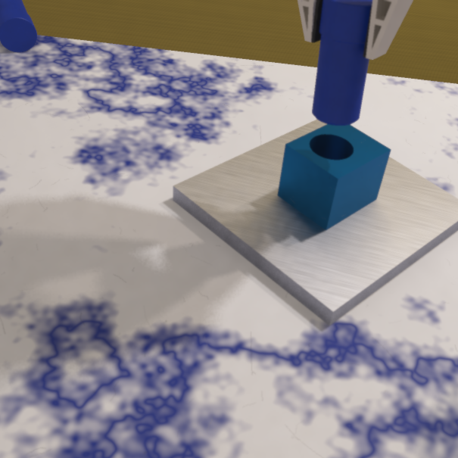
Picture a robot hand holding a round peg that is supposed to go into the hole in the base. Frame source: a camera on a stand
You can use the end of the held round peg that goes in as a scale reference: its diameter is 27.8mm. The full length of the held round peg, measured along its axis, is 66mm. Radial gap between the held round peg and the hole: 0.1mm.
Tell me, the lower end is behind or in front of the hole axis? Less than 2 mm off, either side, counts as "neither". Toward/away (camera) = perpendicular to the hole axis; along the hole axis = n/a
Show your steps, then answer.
Lower end at (335,117), hole at (331,146)
Gap along the axis ≈ 28.0 mm
Pushed straight in, it lands at (326,157)
Its miss has a component of 11.2 px toward the viewer
Scale that way ≈ 0.91 px/mm
Offset = 11.2 / 0.91 = 12.3 mm
So: in front

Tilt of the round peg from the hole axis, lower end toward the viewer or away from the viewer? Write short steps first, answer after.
If it were straight, the round peg would be seen about 60° from end-on
It's seen about 68° from end-on
Its top leans 68 - 60 = 8° away from the viewer, so its lower end points toward the viewer
So: toward

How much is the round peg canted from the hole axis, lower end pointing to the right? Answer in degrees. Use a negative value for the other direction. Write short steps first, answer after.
Lower end at (335,117)
50 mm back along its center line: (348,29)
If it were straight, that would be at (352,34)
The difference has a component of 5.8 px to the left
At about 1.88 px/mm, that's 5.8 / 1.88 = 3.1 mm
Its top leans asin(3.1 / 50) = 4° that way, so its lower end points to the right
So: 4

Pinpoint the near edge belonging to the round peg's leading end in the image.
(333,125)

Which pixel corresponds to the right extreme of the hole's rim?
(353,151)

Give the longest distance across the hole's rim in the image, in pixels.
45

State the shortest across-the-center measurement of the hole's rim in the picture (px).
25

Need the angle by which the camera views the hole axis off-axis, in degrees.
57

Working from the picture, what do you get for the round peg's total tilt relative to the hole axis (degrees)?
9
